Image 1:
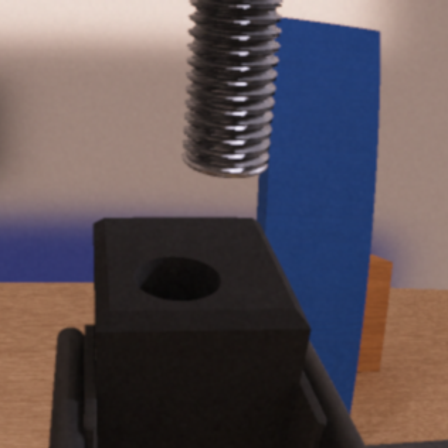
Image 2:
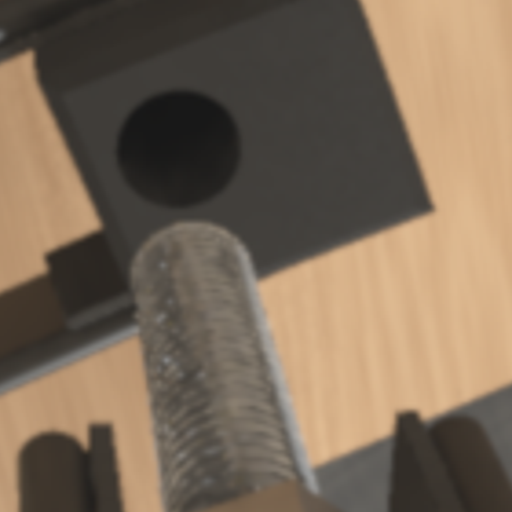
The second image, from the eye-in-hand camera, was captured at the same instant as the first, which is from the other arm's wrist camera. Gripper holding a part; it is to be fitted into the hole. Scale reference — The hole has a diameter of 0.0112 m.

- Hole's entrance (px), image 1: (177, 277)
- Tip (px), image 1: (224, 162)
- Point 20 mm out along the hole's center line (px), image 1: (185, 126)
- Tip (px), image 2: (191, 275)
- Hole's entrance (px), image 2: (179, 149)
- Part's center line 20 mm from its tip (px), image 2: (217, 394)
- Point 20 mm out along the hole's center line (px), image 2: (205, 235)
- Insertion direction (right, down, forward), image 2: [-0.02, -0.50, 0.86]
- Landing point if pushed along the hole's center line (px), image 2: (171, 201)
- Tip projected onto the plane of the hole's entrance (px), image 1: (213, 287)
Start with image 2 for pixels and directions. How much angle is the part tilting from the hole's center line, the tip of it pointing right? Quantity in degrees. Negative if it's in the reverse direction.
1
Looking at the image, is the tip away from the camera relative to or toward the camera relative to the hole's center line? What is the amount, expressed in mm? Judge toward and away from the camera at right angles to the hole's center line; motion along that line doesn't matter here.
4.6 mm away
